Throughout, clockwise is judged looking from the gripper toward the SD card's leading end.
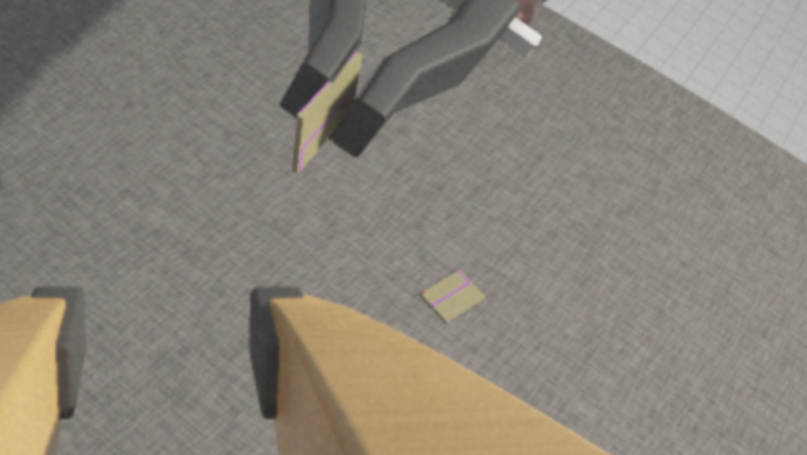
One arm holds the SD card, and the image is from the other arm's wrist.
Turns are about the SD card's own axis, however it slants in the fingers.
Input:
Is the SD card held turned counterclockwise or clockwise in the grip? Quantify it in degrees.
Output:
16.9° clockwise
